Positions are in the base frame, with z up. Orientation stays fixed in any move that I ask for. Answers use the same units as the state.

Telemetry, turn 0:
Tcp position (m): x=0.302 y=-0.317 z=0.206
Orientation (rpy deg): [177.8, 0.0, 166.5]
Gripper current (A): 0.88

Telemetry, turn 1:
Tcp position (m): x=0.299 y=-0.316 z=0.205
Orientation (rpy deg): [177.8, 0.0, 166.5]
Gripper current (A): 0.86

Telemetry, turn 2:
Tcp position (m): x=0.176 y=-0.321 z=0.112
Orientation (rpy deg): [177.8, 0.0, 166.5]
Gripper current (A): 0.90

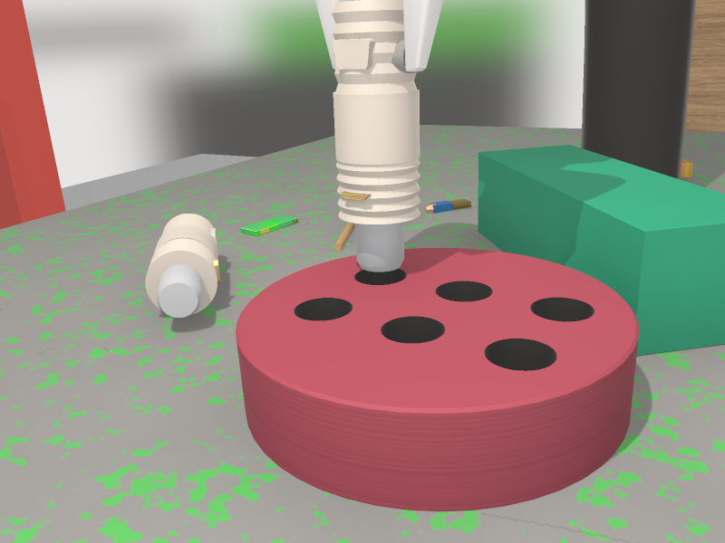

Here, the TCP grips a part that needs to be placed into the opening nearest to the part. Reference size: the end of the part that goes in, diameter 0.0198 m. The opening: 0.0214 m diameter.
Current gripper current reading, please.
0.90 A
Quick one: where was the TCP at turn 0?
x=0.302 y=-0.317 z=0.206
